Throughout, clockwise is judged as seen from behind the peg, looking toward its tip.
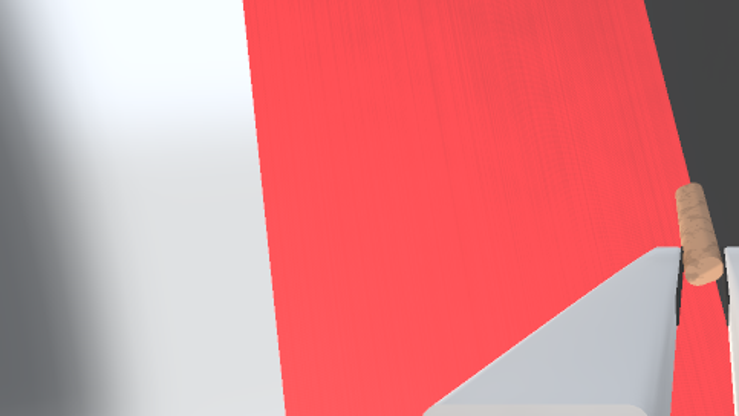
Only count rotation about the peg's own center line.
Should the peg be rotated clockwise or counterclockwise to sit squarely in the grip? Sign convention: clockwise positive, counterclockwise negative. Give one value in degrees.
19
